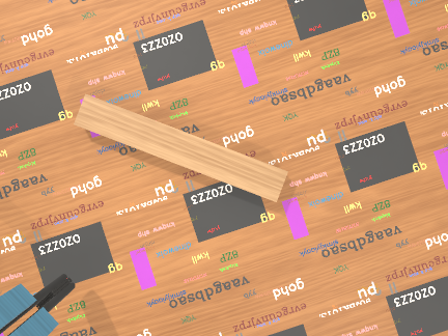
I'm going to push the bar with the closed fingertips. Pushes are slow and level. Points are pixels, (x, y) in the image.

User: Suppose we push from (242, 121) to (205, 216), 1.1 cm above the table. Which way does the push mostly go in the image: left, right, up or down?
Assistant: down

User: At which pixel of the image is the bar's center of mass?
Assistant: (182, 148)

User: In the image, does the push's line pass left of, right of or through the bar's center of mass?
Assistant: Right of it

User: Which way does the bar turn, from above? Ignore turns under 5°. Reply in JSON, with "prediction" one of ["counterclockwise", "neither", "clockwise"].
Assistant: {"prediction": "clockwise"}
